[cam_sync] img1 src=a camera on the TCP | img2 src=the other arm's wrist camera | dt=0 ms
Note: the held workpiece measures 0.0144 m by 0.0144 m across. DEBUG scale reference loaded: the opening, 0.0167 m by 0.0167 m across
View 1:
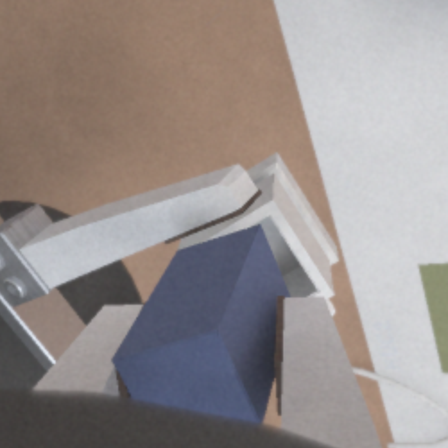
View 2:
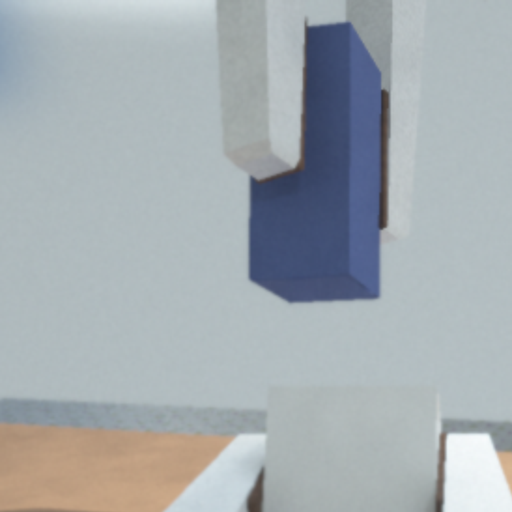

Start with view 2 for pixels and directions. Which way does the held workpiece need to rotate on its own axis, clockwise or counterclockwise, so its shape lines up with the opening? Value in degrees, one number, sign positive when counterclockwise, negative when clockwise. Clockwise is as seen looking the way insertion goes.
11
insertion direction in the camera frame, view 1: [-0.01, -0.40, 0.91]
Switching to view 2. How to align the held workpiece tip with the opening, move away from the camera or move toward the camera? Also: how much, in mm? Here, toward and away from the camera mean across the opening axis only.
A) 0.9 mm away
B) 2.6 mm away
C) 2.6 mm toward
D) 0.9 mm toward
C
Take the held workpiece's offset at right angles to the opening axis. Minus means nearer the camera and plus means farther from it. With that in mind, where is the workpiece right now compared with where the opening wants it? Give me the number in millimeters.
+2.6 mm
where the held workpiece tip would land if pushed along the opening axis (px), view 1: (241, 242)
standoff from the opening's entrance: 17.4 mm
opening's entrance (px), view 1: (254, 277)
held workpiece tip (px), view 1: (236, 276)
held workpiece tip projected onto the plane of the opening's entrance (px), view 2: (313, 409)
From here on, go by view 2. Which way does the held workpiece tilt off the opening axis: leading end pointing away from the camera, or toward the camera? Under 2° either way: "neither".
away
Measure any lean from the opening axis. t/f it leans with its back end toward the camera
true
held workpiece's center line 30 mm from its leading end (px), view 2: (318, 85)
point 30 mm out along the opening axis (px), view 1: (248, 348)
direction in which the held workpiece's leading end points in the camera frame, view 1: [0.11, -0.47, 0.88]
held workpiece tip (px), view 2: (317, 290)
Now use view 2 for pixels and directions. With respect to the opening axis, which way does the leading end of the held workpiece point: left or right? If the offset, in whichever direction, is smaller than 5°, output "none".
none
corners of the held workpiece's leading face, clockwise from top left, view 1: (177, 249), (260, 222), (293, 302), (213, 326)
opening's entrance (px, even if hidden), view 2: (361, 406)
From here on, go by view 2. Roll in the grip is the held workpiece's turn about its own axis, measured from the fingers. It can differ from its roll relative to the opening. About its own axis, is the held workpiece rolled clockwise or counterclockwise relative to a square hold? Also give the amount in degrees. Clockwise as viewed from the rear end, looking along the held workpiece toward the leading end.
counterclockwise, 18°
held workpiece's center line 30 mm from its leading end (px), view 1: (195, 373)
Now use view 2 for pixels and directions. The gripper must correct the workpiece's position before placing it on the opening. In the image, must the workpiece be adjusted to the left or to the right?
To the right
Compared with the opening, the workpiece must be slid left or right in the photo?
Right
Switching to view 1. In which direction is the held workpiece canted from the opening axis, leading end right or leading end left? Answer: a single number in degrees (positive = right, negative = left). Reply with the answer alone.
6
